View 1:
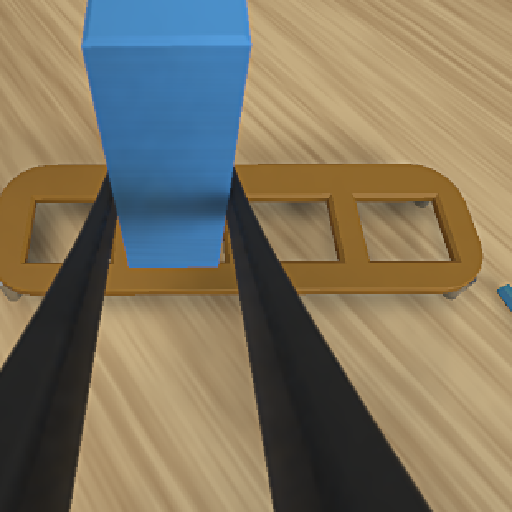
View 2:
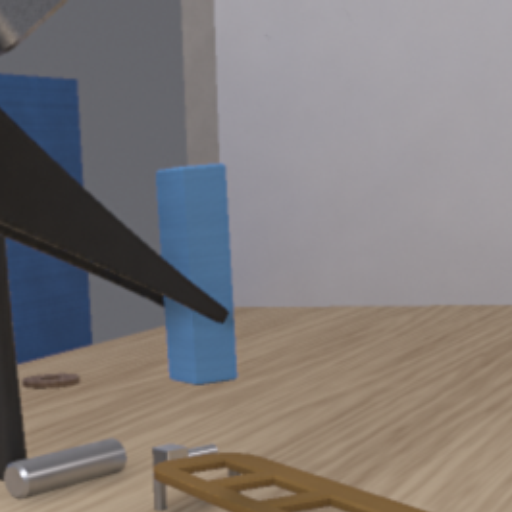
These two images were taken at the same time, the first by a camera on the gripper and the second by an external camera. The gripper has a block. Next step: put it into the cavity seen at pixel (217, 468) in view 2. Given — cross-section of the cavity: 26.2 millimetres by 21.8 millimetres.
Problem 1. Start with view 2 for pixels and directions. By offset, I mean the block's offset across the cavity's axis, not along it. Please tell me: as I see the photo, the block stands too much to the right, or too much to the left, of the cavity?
Too much to the left

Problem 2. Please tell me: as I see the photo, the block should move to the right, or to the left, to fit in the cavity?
To the right

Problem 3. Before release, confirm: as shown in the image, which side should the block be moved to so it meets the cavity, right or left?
Right

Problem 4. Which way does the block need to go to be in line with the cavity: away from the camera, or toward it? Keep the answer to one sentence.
It needs to go away from the camera.

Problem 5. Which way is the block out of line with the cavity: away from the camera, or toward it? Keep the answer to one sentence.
It is out of line toward the camera.
